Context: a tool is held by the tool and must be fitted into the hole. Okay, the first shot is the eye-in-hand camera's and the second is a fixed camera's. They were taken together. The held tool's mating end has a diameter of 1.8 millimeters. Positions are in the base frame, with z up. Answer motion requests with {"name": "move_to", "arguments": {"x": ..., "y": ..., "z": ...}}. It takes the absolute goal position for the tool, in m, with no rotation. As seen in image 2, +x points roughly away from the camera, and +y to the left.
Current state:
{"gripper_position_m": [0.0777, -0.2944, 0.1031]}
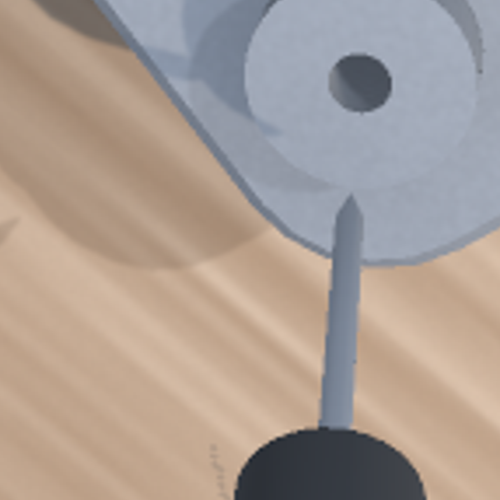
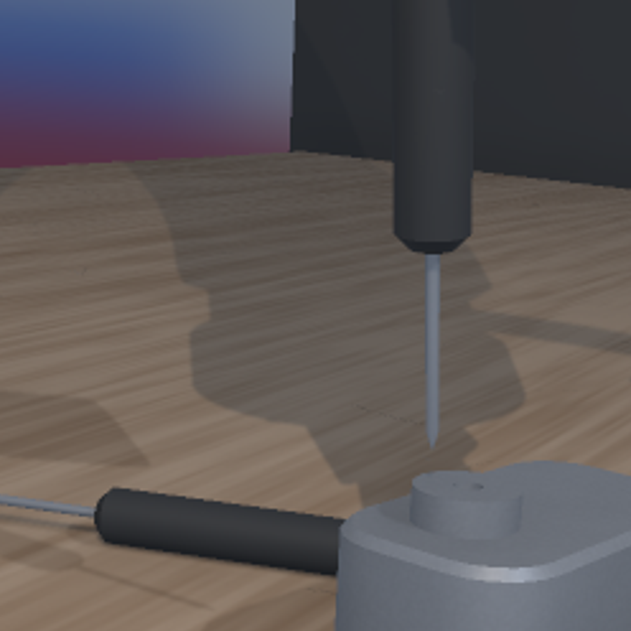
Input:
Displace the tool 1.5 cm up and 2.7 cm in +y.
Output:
{"name": "move_to", "arguments": {"x": 0.0777, "y": -0.2674, "z": 0.1181}}
